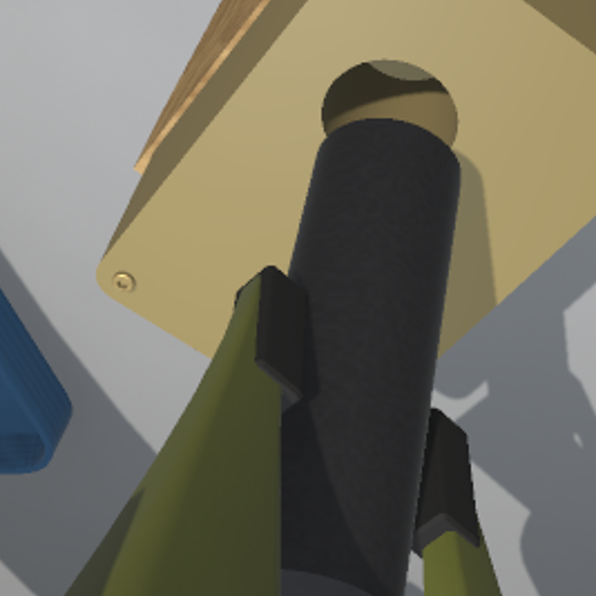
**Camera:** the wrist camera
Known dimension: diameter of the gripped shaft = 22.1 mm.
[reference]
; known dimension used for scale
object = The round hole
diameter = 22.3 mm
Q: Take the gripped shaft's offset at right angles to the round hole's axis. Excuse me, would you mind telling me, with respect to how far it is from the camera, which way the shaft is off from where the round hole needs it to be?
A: Too near the camera
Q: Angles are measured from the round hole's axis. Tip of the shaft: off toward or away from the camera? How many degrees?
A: Toward, 12.1°
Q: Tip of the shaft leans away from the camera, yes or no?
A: No
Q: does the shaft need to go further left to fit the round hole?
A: yes
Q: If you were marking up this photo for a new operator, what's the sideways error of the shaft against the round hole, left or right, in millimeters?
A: Right, 1.6 mm
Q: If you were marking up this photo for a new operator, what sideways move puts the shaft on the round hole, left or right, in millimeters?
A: Left, 1.6 mm
